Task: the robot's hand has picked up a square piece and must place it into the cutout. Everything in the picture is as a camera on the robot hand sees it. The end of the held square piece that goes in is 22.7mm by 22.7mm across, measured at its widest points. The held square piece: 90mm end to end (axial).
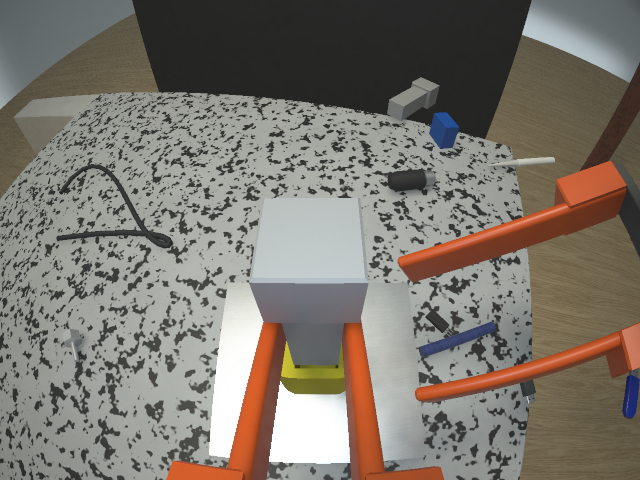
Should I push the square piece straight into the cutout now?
No. Tilt the square piece's rear end 3 deg to the near side, pivoting on its lower end. Move the square piece 0.9 mm to the far side. Then slide it straight in.
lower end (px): (316, 344)
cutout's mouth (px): (316, 347)
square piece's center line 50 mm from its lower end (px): (313, 300)
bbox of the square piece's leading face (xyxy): [293, 324, 338, 365]
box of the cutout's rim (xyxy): [294, 327, 338, 368]
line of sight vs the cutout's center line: 17 deg
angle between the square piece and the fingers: 60 deg
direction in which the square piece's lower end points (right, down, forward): [0.00, 0.62, 0.79]
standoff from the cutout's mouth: 8.7 mm
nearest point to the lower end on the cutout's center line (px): (316, 343)
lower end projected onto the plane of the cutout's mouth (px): (316, 349)
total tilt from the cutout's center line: 3 deg
